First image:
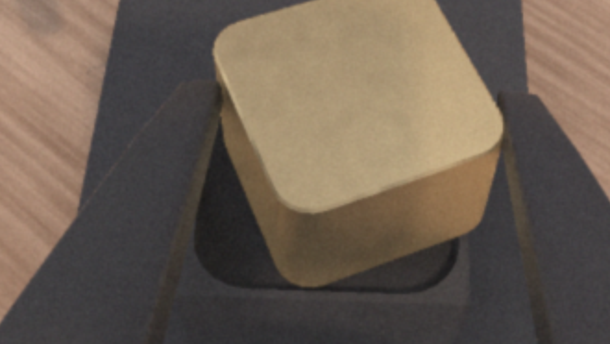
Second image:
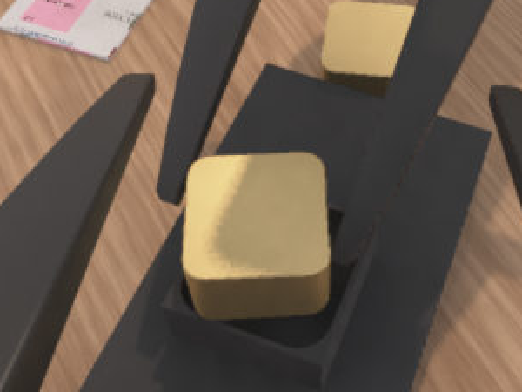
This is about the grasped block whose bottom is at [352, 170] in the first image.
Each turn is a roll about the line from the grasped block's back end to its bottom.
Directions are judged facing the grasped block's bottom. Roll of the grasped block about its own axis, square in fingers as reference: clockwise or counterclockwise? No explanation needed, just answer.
clockwise
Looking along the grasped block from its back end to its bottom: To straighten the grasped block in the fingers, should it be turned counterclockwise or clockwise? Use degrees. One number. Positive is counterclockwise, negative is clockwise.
-24
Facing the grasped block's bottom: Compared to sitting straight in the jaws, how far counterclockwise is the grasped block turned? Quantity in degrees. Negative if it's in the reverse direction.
-24
